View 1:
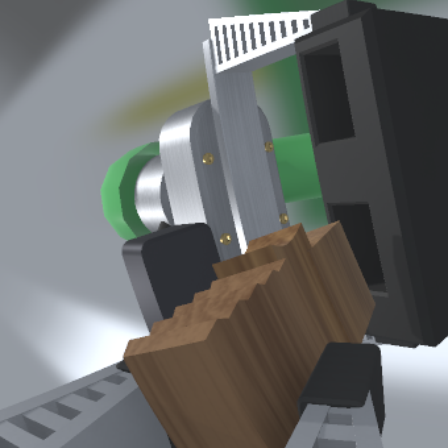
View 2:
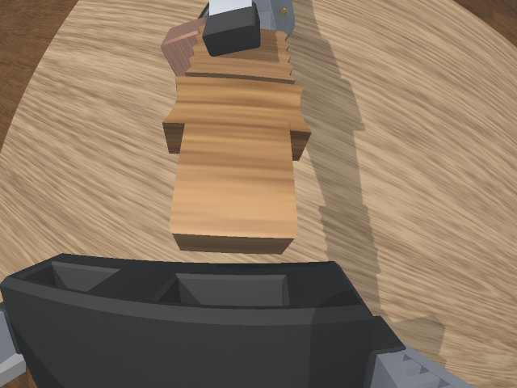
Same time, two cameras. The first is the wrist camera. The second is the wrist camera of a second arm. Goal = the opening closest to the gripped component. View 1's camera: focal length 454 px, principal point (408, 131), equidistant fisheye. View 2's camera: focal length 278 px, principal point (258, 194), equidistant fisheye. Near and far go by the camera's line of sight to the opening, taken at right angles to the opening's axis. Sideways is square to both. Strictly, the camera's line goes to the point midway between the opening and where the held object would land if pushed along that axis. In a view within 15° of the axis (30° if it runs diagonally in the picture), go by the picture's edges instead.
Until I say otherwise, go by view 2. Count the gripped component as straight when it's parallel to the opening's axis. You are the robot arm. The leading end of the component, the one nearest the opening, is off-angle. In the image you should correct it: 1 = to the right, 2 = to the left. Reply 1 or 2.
1

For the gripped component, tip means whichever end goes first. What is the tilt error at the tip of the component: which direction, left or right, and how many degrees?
Left, 4.5°

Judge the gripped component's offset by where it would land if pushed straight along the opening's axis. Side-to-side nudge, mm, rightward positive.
-3 mm

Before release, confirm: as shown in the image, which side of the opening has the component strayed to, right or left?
Right

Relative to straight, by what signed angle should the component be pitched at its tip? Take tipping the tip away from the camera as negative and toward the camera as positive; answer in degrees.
-31.4°

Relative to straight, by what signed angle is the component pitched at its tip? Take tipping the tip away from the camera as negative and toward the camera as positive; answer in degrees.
+31.4°

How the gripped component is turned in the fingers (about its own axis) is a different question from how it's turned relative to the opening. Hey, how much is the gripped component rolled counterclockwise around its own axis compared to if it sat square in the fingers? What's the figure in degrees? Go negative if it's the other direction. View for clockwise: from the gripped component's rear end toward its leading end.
+19.6

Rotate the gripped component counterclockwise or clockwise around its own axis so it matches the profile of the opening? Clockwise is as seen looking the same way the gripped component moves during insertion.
clockwise

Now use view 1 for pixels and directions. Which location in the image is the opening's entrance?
(356, 249)

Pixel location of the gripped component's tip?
(336, 269)

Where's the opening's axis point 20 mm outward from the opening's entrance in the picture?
(308, 272)

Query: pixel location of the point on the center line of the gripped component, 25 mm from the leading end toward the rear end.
(312, 303)

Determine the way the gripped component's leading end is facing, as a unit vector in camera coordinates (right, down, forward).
[0.07, -0.03, 1.00]

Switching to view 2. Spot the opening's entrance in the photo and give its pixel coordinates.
(223, 288)

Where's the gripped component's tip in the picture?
(232, 245)

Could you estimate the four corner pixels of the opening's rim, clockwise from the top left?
(177, 274), (282, 276), (284, 303), (155, 298)

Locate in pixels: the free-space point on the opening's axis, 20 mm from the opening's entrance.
(218, 202)

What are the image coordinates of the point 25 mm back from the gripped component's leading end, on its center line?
(235, 152)

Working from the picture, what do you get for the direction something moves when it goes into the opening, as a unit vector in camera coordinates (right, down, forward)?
[0.03, 1.00, 0.08]

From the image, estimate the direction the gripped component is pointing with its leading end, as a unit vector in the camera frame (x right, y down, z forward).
[0.01, 0.89, -0.45]

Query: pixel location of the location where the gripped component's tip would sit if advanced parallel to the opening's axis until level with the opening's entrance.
(234, 287)

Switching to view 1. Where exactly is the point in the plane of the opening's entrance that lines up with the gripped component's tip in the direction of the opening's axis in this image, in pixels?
(359, 257)
